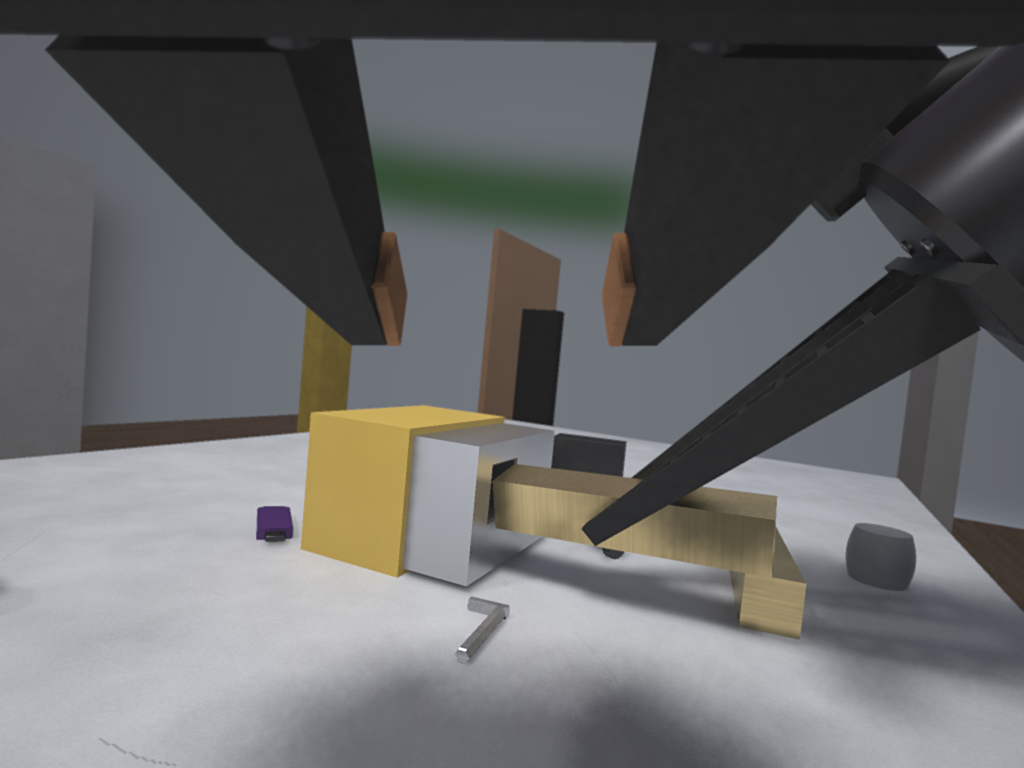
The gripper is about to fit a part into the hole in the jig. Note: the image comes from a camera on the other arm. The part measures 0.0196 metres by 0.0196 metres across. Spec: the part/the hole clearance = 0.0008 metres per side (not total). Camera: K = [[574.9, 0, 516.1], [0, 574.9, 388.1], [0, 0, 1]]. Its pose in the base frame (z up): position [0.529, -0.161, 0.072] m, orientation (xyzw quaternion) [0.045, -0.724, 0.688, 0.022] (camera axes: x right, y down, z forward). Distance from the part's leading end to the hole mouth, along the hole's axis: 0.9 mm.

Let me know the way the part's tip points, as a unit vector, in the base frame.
[0.91, -0.41, -0.05]
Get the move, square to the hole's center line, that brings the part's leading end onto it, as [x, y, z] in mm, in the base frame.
[0.4, 1.0, 2.2]
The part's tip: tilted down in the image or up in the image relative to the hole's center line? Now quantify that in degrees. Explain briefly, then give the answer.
Tip at (505, 495)
50 mm back along its center line: (628, 513)
If it were straight, that would be at (629, 520)
The difference has a component of 6.4 px up in the image
At about 2.81 px/mm, that's 6.4 / 2.81 = 2.3 mm
Its back end leans asin(2.3 / 50) = 3° that way, so its tip points down in the image
Answer: Down, 3°
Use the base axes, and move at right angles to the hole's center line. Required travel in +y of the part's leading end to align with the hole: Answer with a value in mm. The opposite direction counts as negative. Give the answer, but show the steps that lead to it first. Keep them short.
Move down in the image ≈ -1.8 mm, along [0.10, 0.23, -0.97]
Move away from the camera ≈ -1.6 mm, along [-0.37, -0.90, -0.25]
y: -1.8 × 0.23 + -1.6 × -0.9 = 1.0 mm
Answer: 1.0
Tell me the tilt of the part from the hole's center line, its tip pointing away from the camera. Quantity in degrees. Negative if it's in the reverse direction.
2
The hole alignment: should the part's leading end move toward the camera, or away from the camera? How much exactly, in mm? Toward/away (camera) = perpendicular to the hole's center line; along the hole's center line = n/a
Toward, 1.6 mm
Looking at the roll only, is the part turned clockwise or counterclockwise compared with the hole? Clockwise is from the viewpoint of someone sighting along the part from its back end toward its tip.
Counterclockwise
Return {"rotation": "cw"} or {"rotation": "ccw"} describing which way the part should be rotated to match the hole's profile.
{"rotation": "cw"}
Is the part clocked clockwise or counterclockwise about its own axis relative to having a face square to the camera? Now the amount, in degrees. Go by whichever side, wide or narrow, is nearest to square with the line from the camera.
Counterclockwise, 25°
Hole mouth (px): (503, 489)
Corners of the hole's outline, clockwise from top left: (493, 466), (516, 460), (511, 510), (488, 521)
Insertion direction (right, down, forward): [-0.91, -0.11, 0.41]
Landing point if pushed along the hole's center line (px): (503, 494)
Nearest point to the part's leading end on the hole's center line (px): (504, 490)
